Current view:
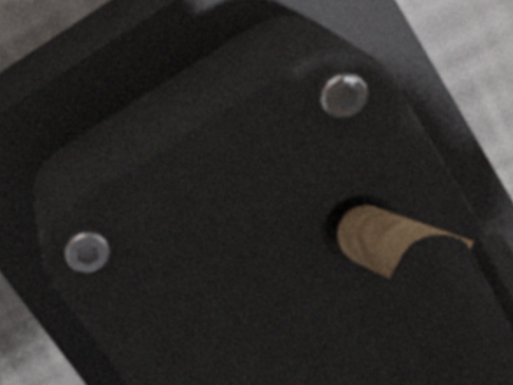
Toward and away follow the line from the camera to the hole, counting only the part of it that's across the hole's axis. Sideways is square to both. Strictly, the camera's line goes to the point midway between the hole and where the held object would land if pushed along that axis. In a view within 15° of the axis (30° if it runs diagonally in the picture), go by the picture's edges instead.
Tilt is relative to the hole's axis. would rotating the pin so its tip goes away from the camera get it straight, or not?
no

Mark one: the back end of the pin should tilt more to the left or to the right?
left

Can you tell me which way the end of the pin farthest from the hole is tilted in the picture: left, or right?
Right
